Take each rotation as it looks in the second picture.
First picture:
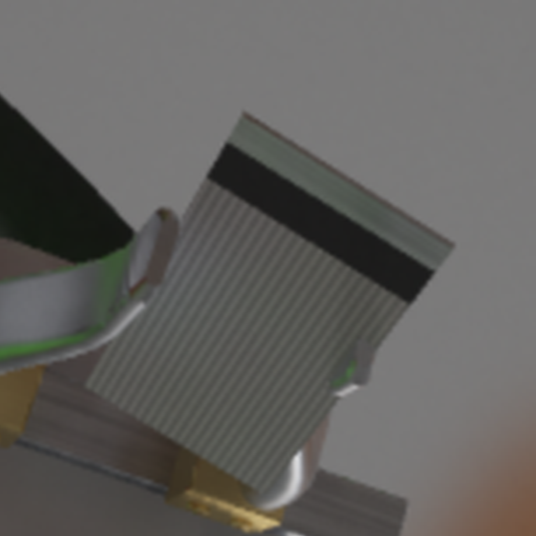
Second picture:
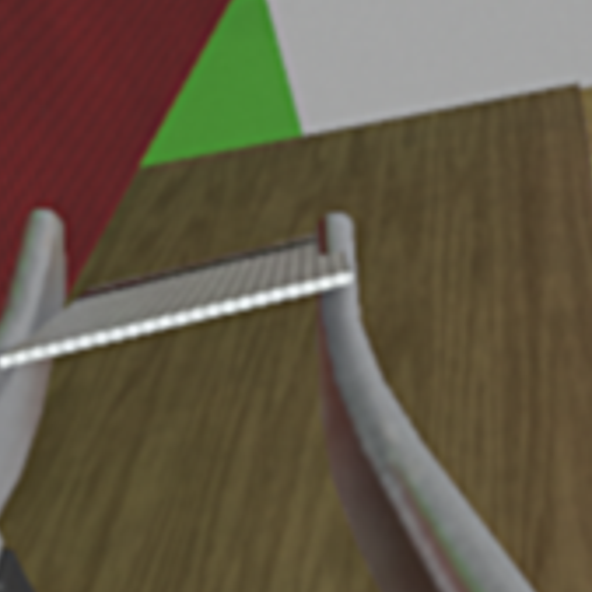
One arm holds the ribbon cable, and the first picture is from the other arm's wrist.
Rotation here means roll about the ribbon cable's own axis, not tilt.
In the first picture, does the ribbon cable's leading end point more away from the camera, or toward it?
toward

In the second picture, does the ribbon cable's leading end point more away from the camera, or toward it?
away

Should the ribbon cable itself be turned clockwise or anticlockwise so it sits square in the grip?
clockwise

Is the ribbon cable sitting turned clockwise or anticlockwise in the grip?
anticlockwise
